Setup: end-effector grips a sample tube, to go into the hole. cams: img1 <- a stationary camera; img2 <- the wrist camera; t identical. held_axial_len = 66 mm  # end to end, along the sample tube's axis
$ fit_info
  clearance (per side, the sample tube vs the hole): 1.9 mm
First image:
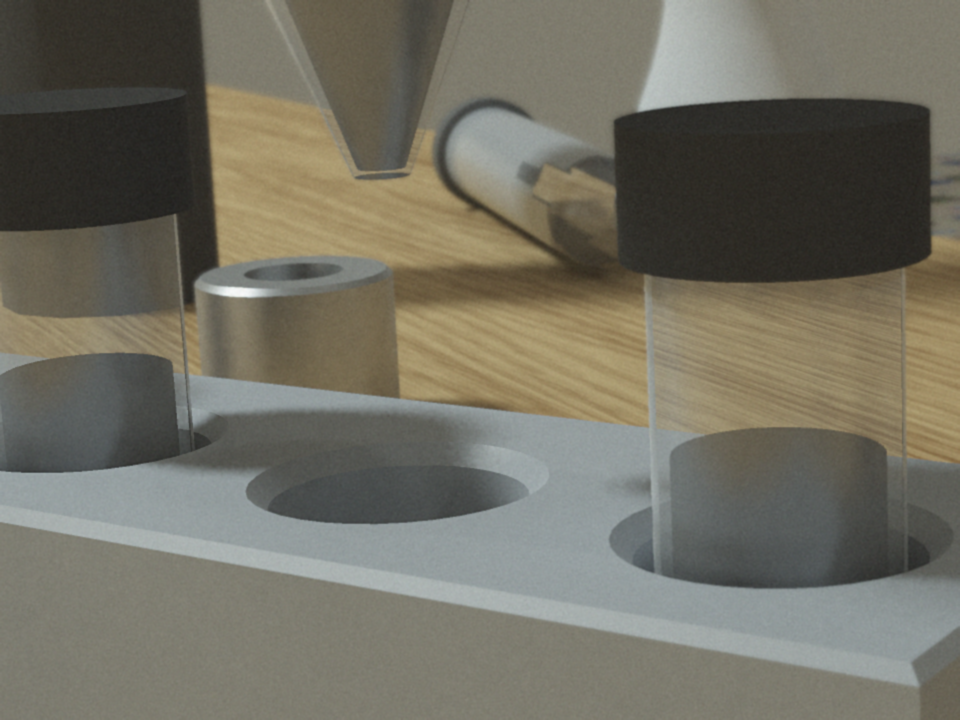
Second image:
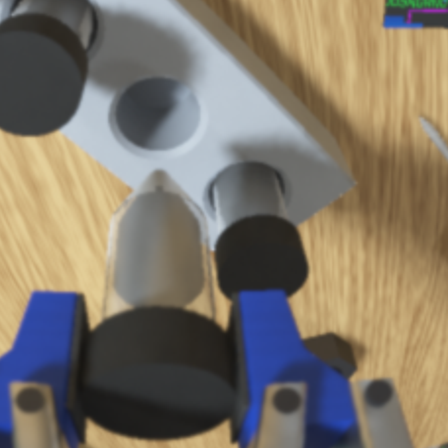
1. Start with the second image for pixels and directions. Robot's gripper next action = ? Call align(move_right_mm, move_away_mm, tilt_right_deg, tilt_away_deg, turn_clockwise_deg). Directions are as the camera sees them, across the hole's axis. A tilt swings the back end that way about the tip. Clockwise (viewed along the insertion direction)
align(-0.3, 0.1, 0, 0, 0)
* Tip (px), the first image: (382, 176)
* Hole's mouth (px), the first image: (397, 480)
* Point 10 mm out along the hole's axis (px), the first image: (391, 380)
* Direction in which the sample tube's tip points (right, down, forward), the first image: [0.05, 0.98, 0.21]
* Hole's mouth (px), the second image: (158, 118)
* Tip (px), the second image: (159, 177)
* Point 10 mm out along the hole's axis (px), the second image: (158, 136)
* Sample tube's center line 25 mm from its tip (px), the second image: (158, 245)
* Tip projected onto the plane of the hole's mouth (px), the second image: (159, 118)
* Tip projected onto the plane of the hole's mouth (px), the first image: (400, 479)
